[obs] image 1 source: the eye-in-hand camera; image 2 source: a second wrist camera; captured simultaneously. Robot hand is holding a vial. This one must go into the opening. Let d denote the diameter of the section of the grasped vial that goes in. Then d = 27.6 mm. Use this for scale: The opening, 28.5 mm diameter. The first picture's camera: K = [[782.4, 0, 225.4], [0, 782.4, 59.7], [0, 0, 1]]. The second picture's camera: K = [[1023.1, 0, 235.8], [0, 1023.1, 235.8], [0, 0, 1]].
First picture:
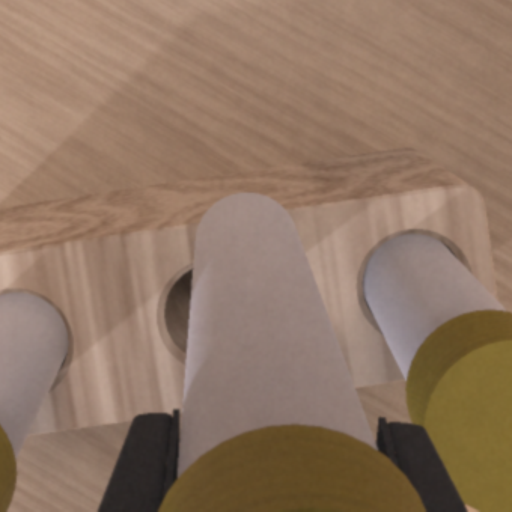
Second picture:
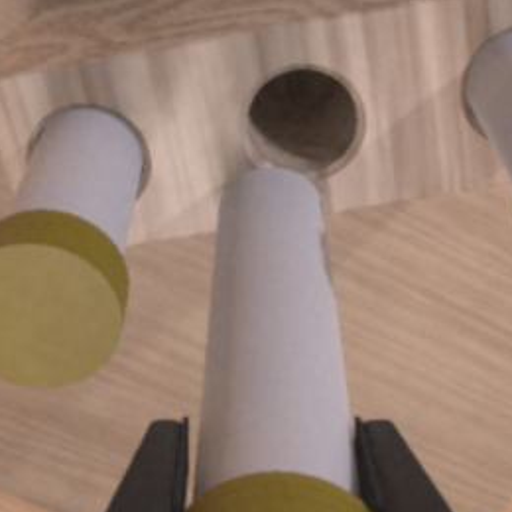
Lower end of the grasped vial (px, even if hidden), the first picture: [246, 242]
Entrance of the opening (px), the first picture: [214, 316]
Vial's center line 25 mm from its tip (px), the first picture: [251, 274]
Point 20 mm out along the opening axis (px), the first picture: [213, 346]
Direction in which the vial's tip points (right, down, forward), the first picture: [-0.02, -0.07, 1.00]
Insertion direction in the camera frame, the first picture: [0.00, -0.05, 1.00]
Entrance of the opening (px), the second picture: [302, 125]
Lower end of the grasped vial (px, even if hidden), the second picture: [271, 214]
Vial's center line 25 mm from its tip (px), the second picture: [271, 260]
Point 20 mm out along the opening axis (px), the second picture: [306, 156]
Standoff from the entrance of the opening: 5.3 mm
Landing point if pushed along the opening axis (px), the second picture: [270, 205]
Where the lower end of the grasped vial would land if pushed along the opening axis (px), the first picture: [246, 236]

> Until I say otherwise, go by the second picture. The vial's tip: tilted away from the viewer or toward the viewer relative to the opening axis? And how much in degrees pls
1.1° away

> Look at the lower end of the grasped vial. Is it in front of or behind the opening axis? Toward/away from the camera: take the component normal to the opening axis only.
Behind

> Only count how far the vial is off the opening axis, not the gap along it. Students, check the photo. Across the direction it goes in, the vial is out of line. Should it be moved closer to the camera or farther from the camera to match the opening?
Closer
